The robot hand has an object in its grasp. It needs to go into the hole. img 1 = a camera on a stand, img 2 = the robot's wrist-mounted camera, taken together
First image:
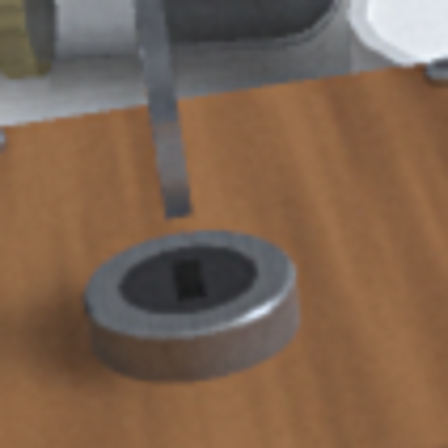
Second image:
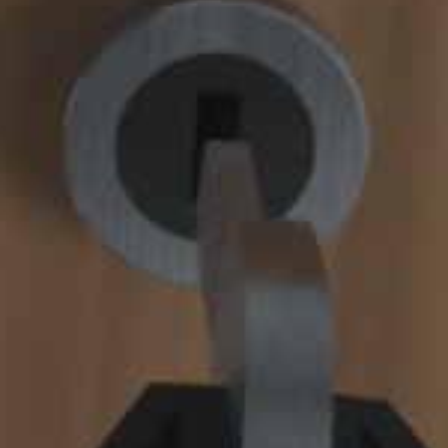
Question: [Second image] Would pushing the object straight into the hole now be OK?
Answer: Yes. It's lined up and straight, so guide it straight in.
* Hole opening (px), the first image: [188, 279]
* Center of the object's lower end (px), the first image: [178, 212]
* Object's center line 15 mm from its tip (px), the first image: [158, 76]
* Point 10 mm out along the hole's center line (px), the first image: [175, 192]
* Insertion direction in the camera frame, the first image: [0.08, 0.88, 0.46]
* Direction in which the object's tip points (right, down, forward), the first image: [0.08, 0.89, 0.45]
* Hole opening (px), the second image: [214, 149]
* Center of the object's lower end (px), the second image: [219, 185]
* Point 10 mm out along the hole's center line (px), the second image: [221, 197]
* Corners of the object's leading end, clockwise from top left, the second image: [200, 166], [241, 169], [238, 204], [197, 201]
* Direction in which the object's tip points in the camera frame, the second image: [0.04, -0.29, 0.96]
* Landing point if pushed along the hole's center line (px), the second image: [214, 148]
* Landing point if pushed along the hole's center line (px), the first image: [188, 279]
